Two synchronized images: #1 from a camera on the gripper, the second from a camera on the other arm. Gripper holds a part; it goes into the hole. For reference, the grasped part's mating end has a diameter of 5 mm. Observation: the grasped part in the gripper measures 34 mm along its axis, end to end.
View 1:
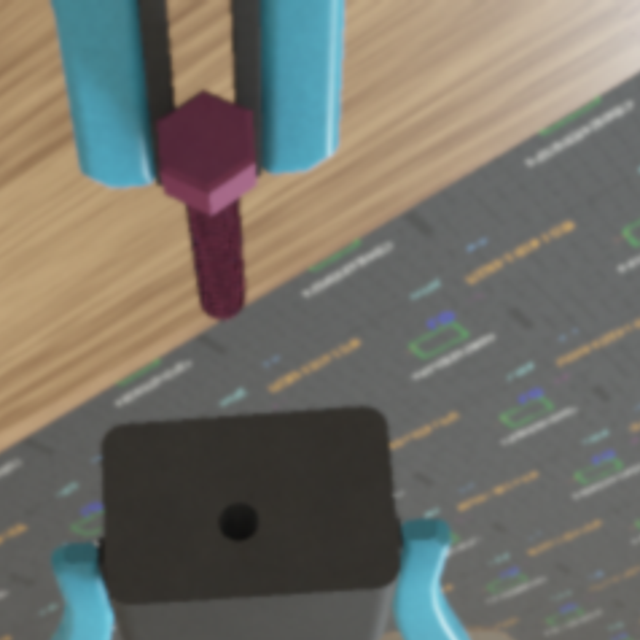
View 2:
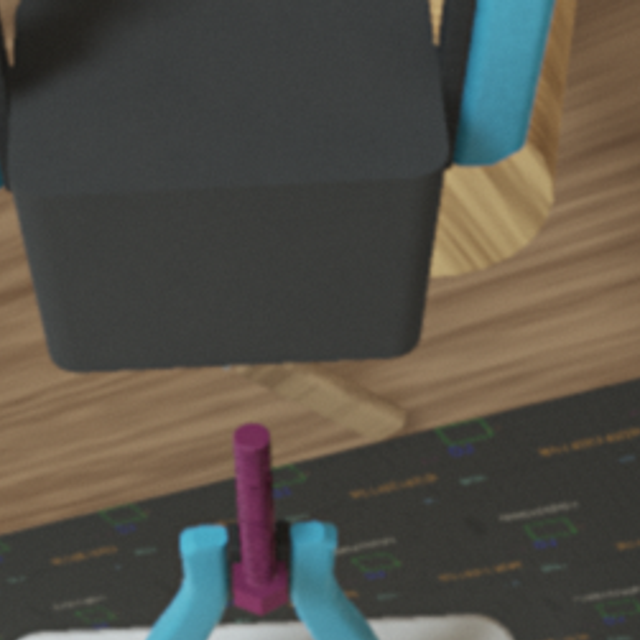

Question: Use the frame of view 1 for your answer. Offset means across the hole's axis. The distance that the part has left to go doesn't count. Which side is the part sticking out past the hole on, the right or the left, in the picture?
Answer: left
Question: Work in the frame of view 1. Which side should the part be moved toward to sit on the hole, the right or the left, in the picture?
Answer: right
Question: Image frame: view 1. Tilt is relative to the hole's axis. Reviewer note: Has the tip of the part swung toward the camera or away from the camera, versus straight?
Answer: The tip has swung 9° away from the camera.
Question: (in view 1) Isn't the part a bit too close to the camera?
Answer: No
